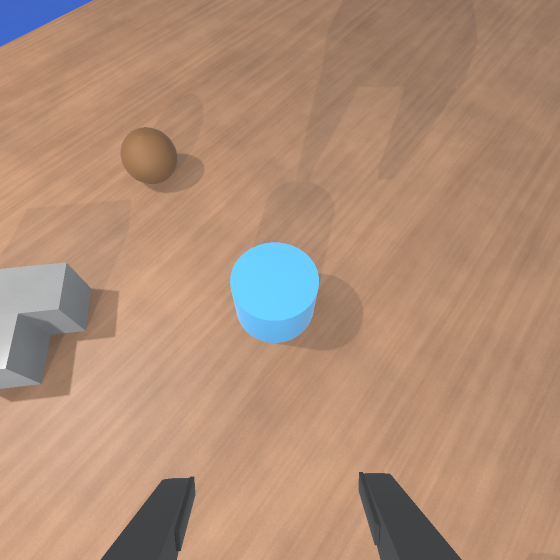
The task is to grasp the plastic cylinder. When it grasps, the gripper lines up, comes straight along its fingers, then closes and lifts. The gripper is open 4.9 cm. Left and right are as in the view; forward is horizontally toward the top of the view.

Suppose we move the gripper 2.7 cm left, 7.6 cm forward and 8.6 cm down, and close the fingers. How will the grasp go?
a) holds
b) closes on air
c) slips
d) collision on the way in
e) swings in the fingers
d
